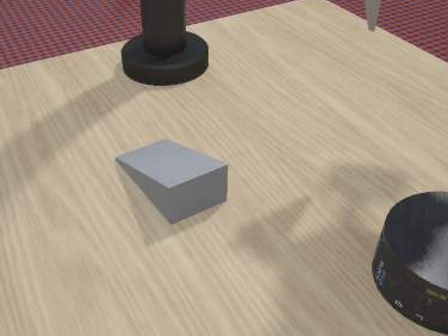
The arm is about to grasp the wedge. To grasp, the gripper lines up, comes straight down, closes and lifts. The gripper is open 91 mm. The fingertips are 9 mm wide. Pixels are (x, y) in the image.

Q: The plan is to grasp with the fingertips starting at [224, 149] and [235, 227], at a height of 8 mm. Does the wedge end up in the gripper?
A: No.
